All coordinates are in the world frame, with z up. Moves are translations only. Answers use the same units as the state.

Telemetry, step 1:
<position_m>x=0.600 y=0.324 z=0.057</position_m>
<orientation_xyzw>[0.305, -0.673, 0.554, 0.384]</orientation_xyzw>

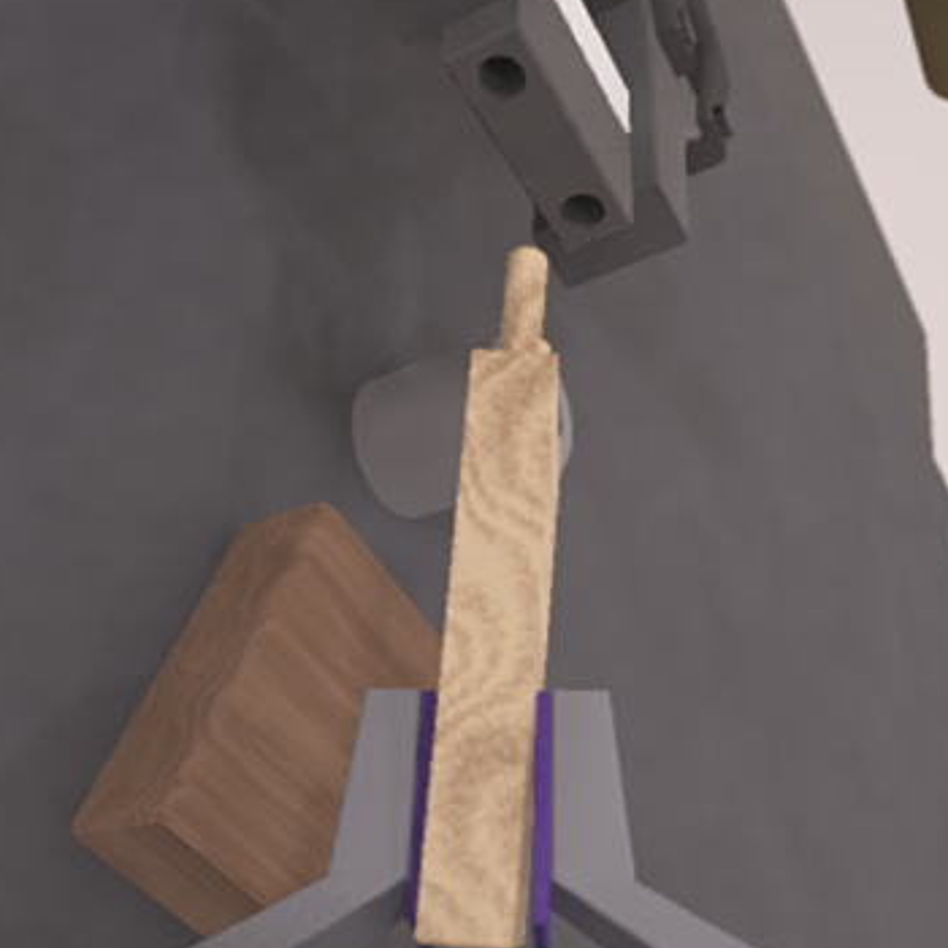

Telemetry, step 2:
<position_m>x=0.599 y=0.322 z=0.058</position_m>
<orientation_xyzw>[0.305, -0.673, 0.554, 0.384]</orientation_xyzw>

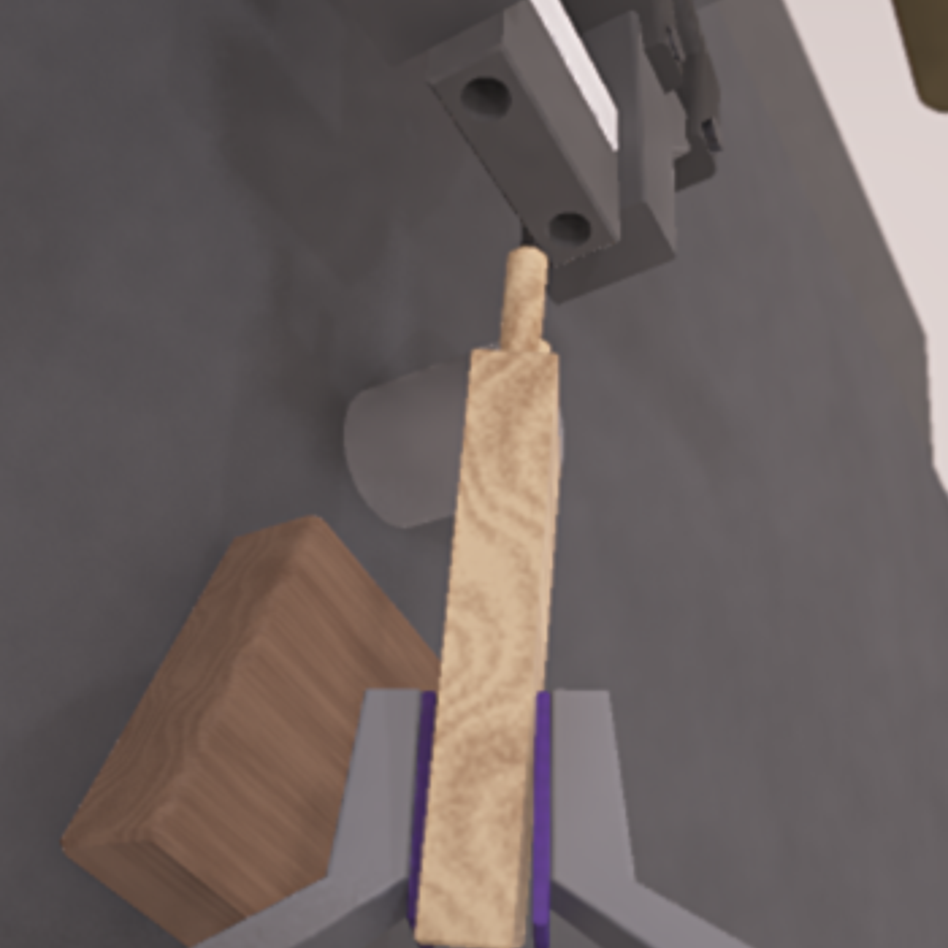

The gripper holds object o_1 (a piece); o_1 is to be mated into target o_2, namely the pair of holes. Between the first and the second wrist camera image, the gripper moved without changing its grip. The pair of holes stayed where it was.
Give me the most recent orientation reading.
[0.305, -0.673, 0.554, 0.384]

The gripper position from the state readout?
x=0.599 y=0.322 z=0.058

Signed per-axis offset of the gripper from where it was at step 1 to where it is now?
x=-0.001 y=-0.002 z=0.001
